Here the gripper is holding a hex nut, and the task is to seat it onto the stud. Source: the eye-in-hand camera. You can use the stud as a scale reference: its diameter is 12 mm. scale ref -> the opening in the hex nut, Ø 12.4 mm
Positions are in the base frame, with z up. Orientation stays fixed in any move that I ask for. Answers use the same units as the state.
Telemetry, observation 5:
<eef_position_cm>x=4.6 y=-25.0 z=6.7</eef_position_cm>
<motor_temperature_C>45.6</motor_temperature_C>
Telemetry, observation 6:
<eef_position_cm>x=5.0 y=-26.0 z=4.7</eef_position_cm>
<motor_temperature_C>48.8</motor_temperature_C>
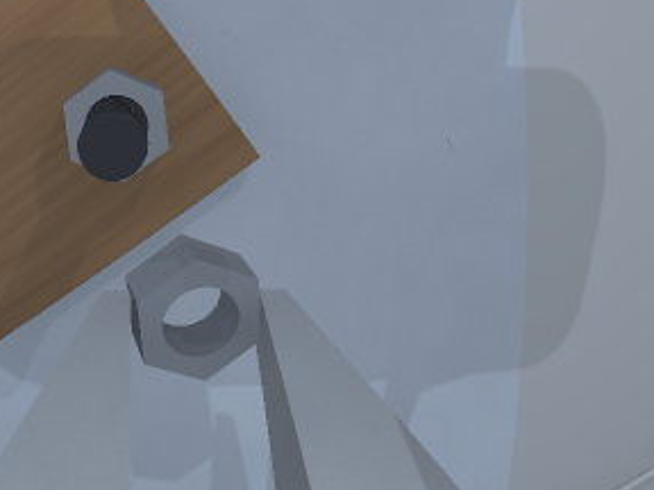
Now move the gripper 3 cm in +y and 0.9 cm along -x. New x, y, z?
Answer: x=4.1 y=-23.0 z=4.7
